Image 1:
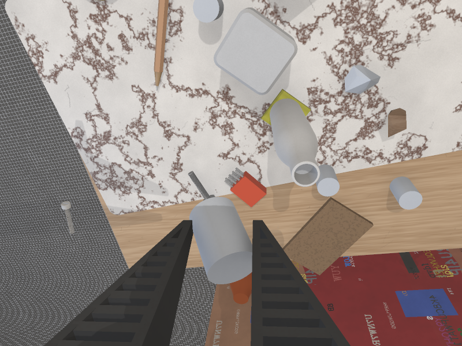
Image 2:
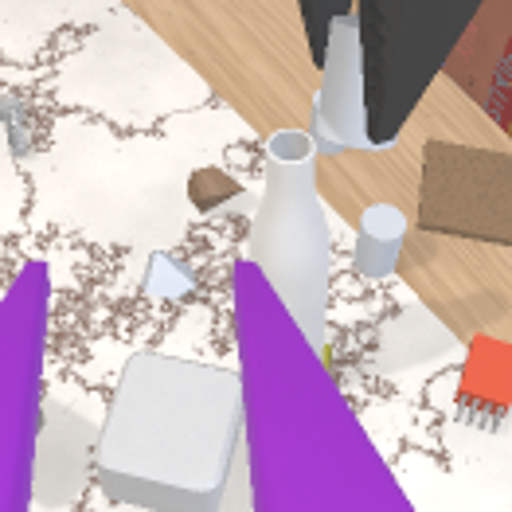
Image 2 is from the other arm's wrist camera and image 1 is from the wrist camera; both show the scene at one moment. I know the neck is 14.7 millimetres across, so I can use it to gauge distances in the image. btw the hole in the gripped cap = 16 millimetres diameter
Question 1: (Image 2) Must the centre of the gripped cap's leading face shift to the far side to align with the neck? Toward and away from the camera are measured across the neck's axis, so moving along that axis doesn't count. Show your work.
Image 2: leading end at (355, 136), neck at (290, 145)
Image 1: leading end at (212, 213), neck at (305, 174)
Let g be the gap along the axis, d the offset away from image 2's camera, and s the offset to the right in image 2
s ≈ 16.5 mm
In image 2 it looks 2.3 mm out along the axis: 0.69 g + 0.72 d - 0.03 s = 2.3
In image 1 it looks -39.7 mm across the axis (right is positive): 0.68 d - 0.73 s = -39.7
Solving: g = 46.5 mm, d = -40.7 mm
Answer: Yes
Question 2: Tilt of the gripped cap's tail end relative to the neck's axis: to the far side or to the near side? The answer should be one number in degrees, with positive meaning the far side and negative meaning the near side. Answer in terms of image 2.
28
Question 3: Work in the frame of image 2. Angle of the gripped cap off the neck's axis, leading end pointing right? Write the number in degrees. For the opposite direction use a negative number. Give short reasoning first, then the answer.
Leading end at (355, 136)
10 mm back along its center line: (362, 94)
If it were straight, that would be at (357, 104)
The difference has a component of 5.0 px right
At about 4.48 px/mm, that's 5.0 / 4.48 = 1.1 mm
Its tail end leans asin(1.1 / 10) = 6° that way, so its leading end points left
Answer: -6
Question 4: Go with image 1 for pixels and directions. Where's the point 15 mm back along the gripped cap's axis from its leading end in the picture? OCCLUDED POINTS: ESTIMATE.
(223, 242)
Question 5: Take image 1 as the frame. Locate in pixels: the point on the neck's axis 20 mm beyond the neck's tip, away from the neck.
(311, 192)
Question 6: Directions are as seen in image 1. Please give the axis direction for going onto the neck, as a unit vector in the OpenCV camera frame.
[0.07, -0.41, 0.91]
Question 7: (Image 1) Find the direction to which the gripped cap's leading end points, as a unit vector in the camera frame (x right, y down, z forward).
[-0.31, -0.65, 0.69]
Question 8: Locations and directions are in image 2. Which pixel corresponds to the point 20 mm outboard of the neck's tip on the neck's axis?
(290, 95)
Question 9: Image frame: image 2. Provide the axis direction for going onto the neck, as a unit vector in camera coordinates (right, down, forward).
[0.11, 0.62, 0.77]
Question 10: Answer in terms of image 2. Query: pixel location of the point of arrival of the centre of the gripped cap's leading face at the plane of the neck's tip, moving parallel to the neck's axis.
(345, 260)
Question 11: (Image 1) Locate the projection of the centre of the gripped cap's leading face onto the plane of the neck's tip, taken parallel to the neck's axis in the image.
(222, 167)
